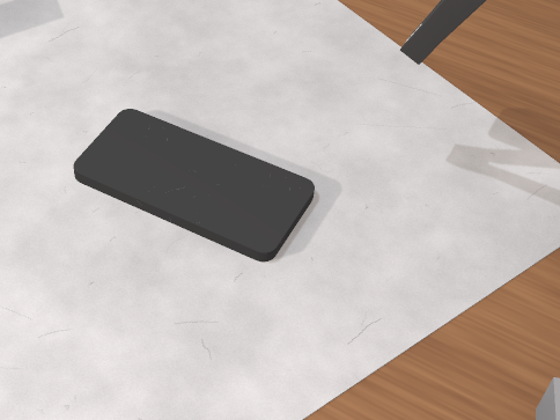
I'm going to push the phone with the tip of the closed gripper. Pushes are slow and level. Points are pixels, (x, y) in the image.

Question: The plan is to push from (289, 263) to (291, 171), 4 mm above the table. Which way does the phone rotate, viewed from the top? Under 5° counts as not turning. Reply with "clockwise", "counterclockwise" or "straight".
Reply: counterclockwise
